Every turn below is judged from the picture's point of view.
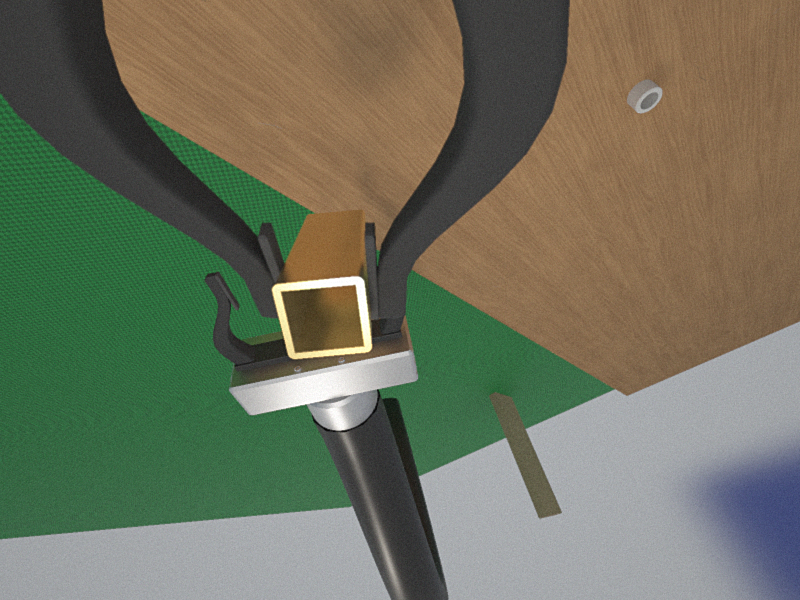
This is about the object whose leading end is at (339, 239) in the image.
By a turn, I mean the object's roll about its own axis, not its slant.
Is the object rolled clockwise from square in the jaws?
no
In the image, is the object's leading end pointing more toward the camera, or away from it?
away
